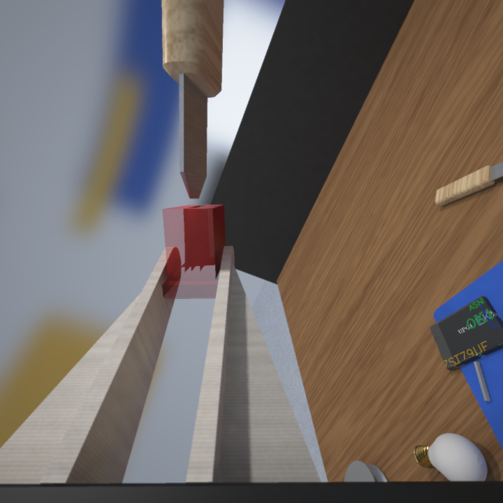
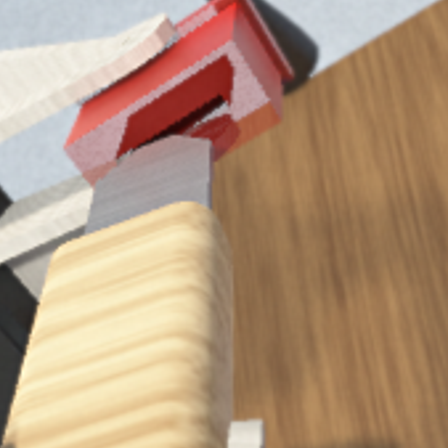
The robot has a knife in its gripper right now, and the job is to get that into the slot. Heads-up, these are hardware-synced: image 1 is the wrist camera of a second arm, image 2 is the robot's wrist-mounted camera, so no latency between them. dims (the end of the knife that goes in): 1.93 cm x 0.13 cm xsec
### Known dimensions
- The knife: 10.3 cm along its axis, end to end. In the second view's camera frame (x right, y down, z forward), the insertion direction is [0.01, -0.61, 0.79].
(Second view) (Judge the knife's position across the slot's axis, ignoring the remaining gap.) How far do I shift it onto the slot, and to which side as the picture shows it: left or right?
1.9 mm to the right

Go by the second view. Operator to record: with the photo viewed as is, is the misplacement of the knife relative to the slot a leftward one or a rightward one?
Leftward

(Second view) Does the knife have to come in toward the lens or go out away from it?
in

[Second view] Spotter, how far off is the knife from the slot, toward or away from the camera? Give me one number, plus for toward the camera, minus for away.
-0.9 mm

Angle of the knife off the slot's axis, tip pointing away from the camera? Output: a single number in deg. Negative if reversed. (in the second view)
-2

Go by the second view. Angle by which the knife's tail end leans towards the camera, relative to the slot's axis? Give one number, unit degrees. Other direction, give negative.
-2

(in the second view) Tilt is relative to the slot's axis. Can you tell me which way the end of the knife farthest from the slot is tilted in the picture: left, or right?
Right

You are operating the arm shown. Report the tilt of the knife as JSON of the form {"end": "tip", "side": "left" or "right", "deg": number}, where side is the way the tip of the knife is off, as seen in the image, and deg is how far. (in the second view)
{"end": "tip", "side": "left", "deg": 3}

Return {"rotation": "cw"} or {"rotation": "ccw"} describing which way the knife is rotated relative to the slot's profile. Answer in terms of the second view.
{"rotation": "cw"}

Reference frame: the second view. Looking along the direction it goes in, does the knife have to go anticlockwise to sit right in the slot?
Yes
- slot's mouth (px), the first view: (198, 206)
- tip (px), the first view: (194, 198)
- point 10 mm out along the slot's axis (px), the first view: (196, 177)
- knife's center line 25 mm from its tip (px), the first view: (194, 120)
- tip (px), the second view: (156, 143)
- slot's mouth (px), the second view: (171, 135)
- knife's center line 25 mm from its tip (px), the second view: (146, 218)
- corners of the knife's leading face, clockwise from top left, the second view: (137, 148), (174, 134), (176, 138), (139, 152)
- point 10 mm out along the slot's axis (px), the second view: (166, 159)
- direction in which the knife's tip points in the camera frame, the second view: [-0.02, -0.65, 0.76]
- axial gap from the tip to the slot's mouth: 2.8 mm
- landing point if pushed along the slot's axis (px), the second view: (158, 137)
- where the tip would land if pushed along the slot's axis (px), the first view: (194, 206)
